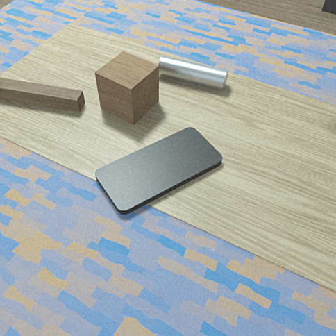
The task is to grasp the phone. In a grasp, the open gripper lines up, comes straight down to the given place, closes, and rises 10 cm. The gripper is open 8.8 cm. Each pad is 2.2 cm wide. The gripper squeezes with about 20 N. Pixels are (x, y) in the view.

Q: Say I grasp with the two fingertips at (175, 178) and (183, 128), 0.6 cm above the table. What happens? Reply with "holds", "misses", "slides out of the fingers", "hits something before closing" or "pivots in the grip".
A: hits something before closing
